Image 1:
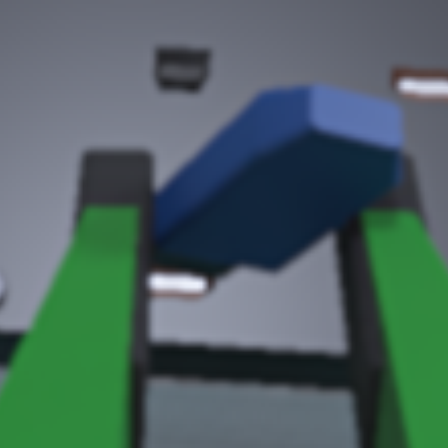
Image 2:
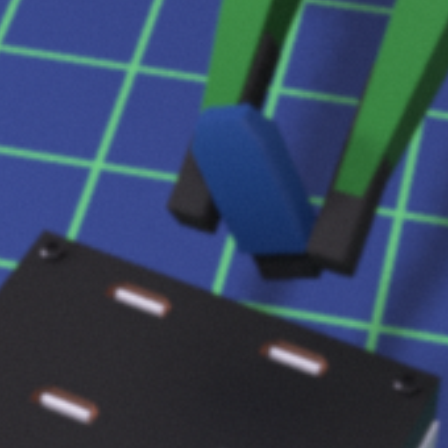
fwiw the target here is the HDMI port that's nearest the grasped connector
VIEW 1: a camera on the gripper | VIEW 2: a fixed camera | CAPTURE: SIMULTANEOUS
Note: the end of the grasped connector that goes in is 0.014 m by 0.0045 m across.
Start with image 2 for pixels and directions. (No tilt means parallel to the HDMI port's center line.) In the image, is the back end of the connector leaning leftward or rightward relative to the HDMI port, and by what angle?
Leftward, 23°

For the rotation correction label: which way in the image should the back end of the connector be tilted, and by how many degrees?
Right, 23°

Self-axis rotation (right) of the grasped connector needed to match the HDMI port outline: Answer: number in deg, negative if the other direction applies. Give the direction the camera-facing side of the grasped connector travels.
-3

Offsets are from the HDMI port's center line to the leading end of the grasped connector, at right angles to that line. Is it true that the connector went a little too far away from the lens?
Yes

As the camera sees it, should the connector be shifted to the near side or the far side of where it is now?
the near side

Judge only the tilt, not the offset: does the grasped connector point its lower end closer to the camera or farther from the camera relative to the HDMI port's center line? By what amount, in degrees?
closer, 10°

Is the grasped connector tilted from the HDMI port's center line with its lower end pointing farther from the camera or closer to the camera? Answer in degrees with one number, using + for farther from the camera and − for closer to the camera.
-10
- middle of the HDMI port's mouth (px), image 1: (163, 280)
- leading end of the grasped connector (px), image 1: (186, 258)
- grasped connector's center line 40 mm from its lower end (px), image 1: (343, 127)
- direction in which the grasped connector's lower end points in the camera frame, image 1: [-0.40, 0.34, 0.85]
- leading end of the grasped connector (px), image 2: (294, 274)
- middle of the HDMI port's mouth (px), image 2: (295, 356)
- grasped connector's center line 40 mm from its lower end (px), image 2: (228, 124)
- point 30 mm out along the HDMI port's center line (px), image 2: (301, 261)
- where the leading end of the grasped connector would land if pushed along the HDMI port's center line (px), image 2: (291, 333)
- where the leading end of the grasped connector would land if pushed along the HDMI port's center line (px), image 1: (185, 318)

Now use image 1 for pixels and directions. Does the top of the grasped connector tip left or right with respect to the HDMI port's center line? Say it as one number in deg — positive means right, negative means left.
25

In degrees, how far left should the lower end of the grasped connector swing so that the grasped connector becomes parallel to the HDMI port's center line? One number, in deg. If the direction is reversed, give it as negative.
-25
